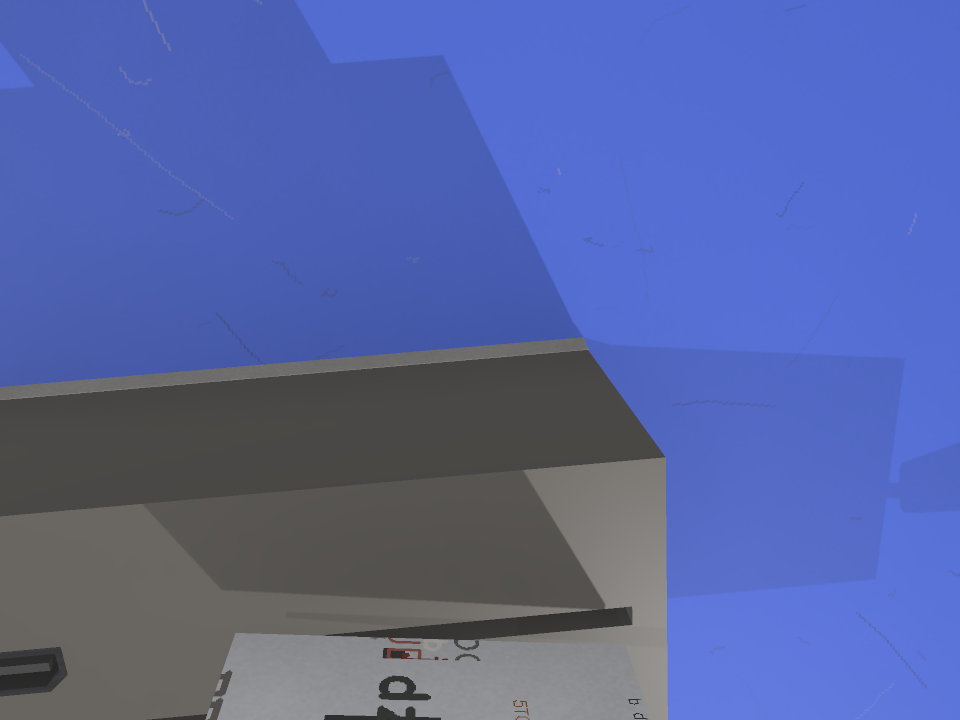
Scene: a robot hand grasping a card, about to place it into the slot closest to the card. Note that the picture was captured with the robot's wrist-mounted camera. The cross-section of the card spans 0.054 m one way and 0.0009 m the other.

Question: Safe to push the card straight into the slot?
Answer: Not yet. Swing the card's tail end 3.5 degrees toward the viewer, pivoting on its leading end. Turn it 8.8 degrees anticlockwise, as seen from its tail end. Shift the card 1 mm to the right and 2 mm away from the viewer. Then guide it straight in.
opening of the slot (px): x=440, y=633
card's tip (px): x=433, y=640
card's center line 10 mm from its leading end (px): x=434, y=692
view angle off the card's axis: 38.3 degrees
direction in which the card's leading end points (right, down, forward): [-0.05, -0.34, 0.94]
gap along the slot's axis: 5 mm
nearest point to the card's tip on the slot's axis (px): x=441, y=653
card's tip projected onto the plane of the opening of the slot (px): x=433, y=620
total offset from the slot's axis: 2 mm
